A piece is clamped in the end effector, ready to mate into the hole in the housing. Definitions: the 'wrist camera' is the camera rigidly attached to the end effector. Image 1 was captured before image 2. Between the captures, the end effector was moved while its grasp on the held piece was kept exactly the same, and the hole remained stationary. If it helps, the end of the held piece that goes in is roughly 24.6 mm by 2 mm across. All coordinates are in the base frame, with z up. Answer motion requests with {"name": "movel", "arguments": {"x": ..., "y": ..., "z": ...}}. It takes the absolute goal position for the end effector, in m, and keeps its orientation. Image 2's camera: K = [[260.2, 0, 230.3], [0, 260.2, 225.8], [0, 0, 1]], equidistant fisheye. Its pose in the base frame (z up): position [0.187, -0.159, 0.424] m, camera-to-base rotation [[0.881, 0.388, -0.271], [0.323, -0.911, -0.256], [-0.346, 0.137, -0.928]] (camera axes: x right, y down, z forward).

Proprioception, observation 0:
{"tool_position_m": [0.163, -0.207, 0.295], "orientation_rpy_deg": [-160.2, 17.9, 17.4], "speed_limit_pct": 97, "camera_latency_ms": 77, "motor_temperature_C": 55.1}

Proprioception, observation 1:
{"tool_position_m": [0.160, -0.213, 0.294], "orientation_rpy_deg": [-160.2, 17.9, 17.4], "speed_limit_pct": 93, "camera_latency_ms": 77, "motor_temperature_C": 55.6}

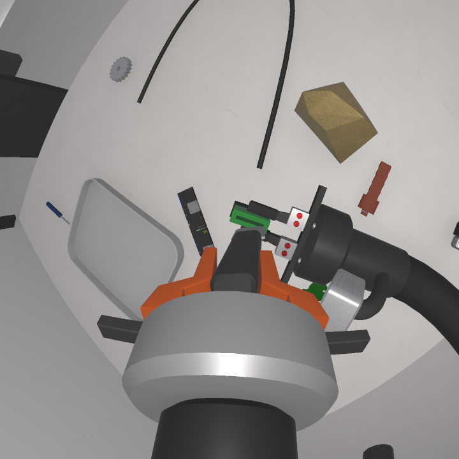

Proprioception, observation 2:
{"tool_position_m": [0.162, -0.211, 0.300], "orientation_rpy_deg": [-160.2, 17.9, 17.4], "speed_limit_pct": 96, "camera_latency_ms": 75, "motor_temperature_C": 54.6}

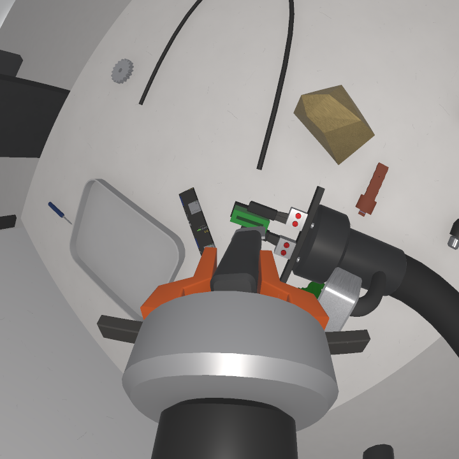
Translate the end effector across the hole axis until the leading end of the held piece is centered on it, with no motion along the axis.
{"name": "movel", "arguments": {"x": 0.160, "y": -0.209, "z": 0.301}}
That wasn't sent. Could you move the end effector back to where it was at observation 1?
{"name": "movel", "arguments": {"x": 0.160, "y": -0.213, "z": 0.294}}
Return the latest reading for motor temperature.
54.6 C
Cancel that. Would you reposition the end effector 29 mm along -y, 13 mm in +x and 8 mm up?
{"name": "movel", "arguments": {"x": 0.175, "y": -0.240, "z": 0.308}}
